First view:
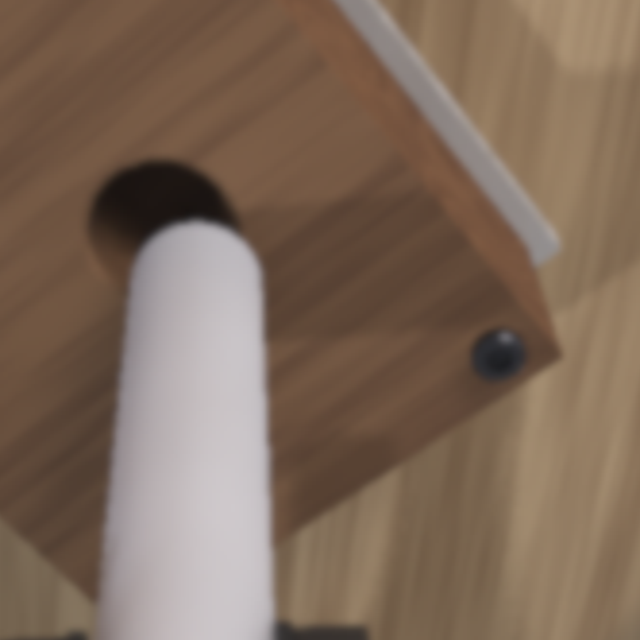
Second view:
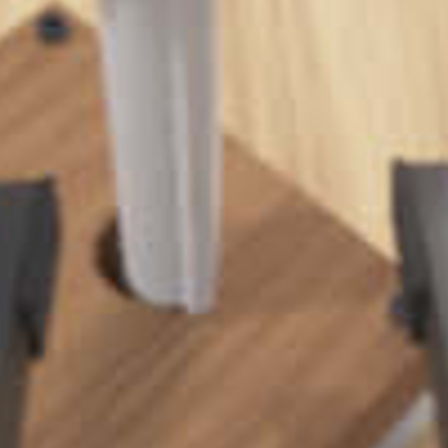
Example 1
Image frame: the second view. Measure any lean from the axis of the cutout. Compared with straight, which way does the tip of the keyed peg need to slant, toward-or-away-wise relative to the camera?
Away from the camera
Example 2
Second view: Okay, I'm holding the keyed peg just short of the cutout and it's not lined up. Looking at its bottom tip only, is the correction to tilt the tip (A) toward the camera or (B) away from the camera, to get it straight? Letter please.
B
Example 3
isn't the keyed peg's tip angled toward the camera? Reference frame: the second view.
yes
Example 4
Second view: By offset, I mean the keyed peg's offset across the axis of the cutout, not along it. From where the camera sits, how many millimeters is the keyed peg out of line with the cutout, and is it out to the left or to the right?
4.3 mm, to the right
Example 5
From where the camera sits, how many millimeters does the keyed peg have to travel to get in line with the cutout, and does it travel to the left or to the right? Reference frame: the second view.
4.3 mm, to the left
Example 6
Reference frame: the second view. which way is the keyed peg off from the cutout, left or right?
right
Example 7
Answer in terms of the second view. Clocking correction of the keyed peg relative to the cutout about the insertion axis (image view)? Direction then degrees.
CCW 16 deg
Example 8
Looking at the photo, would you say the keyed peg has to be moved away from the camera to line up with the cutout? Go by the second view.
Yes
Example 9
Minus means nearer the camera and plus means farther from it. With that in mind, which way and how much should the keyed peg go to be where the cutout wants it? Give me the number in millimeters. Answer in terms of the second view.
+4.5 mm
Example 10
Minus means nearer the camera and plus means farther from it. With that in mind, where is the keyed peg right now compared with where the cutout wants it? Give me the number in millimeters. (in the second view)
-4.5 mm
